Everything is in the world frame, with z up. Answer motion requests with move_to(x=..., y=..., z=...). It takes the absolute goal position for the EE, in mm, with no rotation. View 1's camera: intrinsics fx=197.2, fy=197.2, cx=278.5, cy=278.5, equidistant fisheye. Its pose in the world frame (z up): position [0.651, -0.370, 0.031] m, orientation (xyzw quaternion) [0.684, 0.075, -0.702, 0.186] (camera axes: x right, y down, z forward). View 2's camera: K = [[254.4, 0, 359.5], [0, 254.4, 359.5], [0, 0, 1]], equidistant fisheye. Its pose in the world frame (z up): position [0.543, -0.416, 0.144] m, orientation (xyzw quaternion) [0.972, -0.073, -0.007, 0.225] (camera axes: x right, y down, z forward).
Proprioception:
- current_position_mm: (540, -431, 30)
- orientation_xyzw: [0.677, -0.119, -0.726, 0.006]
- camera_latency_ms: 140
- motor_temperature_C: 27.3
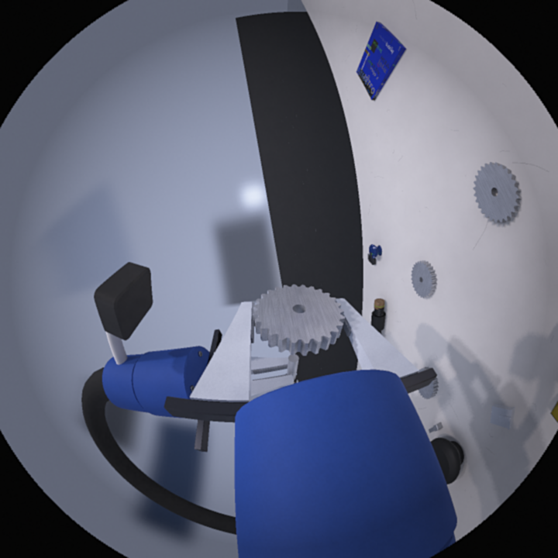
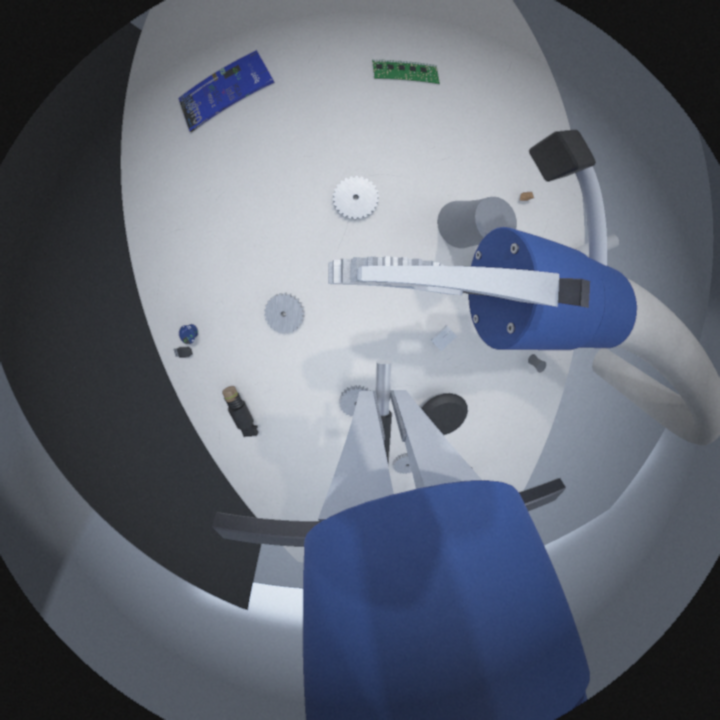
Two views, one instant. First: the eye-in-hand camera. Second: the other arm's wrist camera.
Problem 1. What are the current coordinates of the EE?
(540, -431, 30)

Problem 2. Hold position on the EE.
move_to(x=540, y=-431, z=30)
